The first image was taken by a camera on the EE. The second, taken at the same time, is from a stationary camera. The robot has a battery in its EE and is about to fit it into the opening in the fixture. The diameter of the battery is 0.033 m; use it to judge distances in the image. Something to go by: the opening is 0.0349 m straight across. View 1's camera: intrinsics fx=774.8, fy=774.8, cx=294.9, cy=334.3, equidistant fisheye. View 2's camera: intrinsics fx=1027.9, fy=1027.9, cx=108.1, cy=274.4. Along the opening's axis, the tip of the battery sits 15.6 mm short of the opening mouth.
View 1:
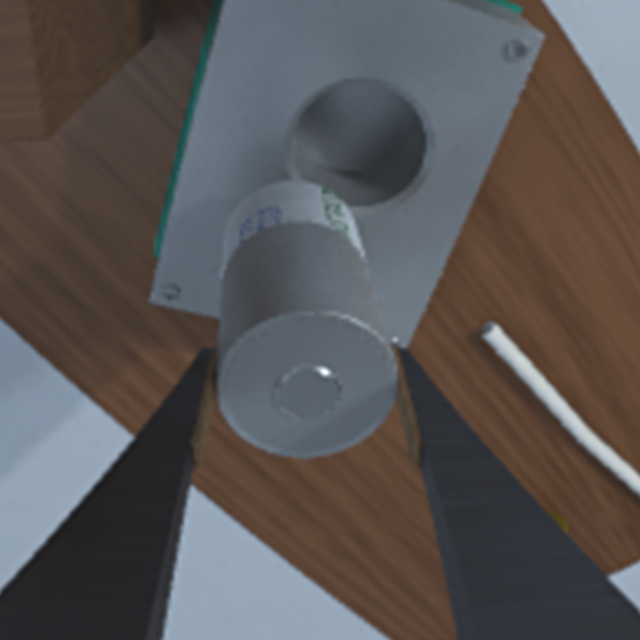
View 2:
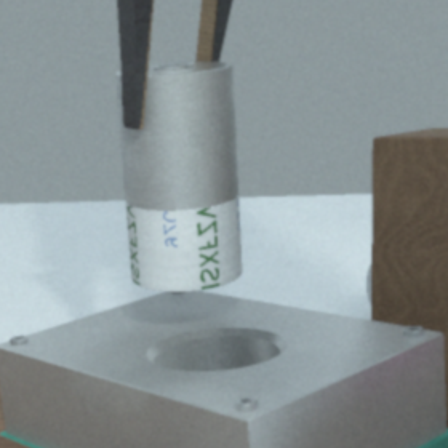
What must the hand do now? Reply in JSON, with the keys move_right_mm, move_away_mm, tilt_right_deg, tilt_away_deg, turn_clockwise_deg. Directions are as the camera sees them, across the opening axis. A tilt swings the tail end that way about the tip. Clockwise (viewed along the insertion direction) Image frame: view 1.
{"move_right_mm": 19.9, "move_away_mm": -15.9, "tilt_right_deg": -3, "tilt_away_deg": 3, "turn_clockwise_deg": 0}
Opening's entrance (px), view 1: [360, 150]
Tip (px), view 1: [290, 242]
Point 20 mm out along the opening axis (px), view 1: [367, 182]
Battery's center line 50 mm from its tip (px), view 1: [304, 356]
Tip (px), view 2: [186, 275]
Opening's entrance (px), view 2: [216, 348]
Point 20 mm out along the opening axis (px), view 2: [210, 278]
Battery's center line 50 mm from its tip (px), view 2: [176, 107]
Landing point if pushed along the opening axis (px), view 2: [191, 325]
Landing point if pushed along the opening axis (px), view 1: [290, 213]
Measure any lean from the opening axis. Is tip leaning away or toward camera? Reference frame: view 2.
away
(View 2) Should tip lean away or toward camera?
toward
